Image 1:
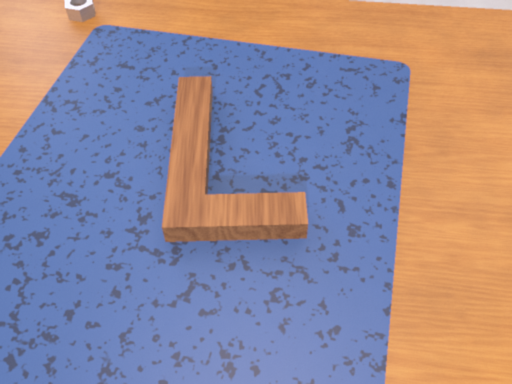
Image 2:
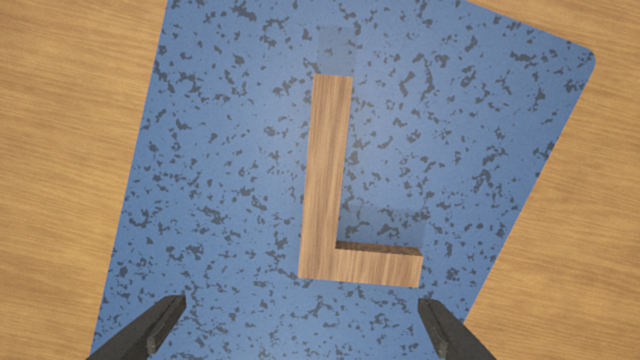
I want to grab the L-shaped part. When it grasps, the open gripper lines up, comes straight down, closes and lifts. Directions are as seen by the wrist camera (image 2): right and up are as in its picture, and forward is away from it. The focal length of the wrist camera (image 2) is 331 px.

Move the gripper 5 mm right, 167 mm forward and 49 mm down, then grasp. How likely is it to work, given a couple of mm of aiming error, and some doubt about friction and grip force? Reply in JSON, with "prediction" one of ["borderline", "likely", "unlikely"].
{"prediction": "unlikely"}

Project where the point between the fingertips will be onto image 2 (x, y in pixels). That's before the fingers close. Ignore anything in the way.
[319, 286]

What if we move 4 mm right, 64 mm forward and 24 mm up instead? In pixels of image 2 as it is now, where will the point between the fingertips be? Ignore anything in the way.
[316, 207]

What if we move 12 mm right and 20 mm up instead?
[341, 235]

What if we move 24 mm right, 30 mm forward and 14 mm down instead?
[366, 310]

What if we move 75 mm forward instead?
[309, 249]

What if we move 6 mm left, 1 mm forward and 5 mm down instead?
[280, 316]

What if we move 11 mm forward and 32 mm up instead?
[303, 193]
